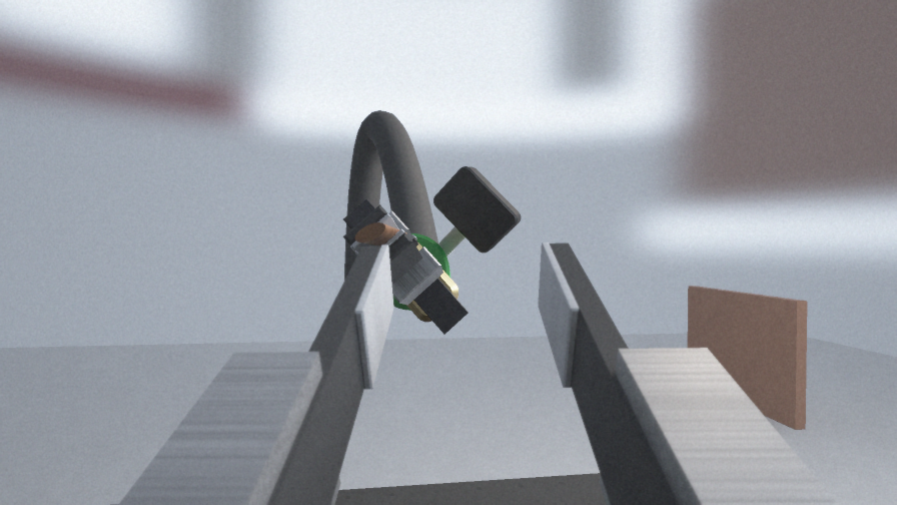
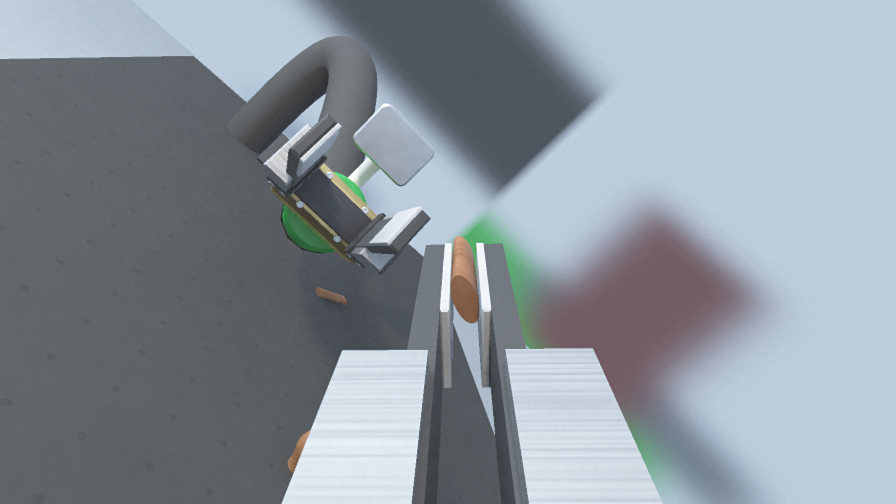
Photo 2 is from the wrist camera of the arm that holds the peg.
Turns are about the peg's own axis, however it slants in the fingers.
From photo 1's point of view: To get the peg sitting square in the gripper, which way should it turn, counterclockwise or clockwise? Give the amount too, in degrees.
Counterclockwise, 18°
